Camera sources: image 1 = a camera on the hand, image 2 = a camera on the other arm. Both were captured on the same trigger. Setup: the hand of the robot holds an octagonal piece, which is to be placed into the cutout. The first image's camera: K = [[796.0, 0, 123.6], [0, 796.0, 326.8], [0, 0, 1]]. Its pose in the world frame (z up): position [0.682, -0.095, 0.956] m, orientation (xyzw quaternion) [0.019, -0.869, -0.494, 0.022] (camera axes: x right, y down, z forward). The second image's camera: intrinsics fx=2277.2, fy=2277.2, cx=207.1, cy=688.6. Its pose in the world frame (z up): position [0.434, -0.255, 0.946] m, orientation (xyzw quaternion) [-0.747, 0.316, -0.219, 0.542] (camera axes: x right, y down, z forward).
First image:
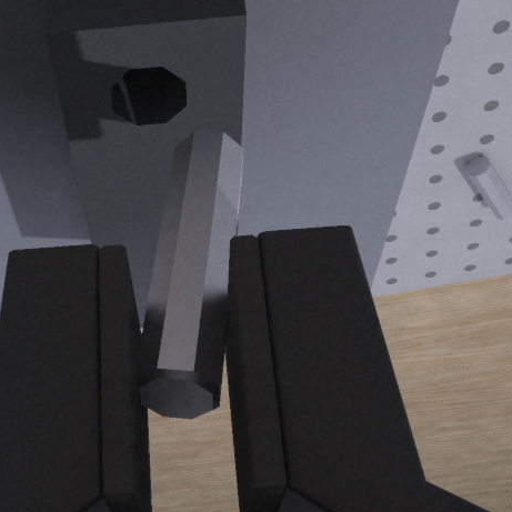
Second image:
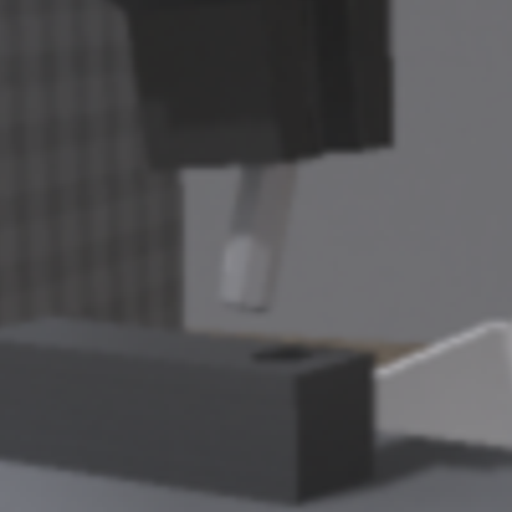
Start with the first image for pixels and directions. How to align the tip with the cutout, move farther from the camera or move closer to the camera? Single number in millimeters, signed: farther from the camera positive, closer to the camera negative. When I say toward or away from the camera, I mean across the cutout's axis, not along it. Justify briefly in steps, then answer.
The first image: tip at [209, 155], cutout at [148, 97]
The second image: tip at [244, 307], cutout at [280, 356]
Let g be the gap along the axis, d the offset away from the first image's camera, and s the offset to the right in the first image
s ≈ 6.3 mm
In the first image it looks 6.5 mm out along the axis: 0.68 g + 0.73 d - 0.04 s = 6.5
In the second image it looks 6.9 mm out along the axis: 0.98 g + 0.1 d - 0.15 s = 6.9
Solving: g = 7.8 mm, d = 2.0 mm
Final answer: -2.0
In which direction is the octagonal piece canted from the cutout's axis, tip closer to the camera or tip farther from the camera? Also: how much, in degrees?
7 degrees farther
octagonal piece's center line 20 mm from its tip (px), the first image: [190, 293]
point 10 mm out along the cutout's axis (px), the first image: [152, 163]
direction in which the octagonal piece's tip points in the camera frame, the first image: [0.15, -0.79, 0.59]
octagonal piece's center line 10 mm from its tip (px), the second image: [257, 236]
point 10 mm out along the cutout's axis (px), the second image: [279, 287]
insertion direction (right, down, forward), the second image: [0.01, 0.95, 0.32]
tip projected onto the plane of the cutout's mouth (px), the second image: [244, 361]
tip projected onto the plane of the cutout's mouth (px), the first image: [204, 104]
